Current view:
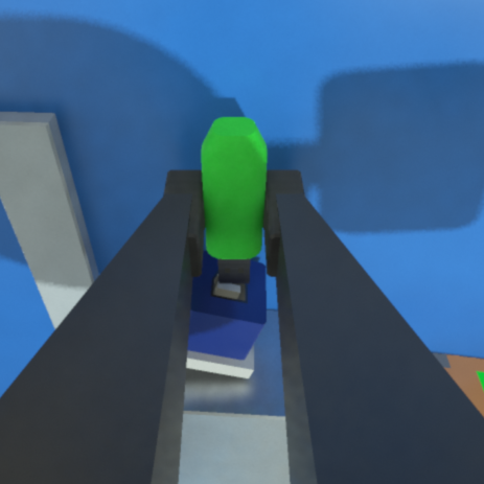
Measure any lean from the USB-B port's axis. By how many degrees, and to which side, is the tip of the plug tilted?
15° to the right

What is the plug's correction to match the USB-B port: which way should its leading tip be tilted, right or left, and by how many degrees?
Left, 15 degrees

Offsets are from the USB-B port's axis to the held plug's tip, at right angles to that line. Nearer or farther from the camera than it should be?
farther

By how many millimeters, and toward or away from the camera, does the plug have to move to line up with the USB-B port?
1 mm toward the camera.

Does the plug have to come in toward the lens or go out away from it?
in
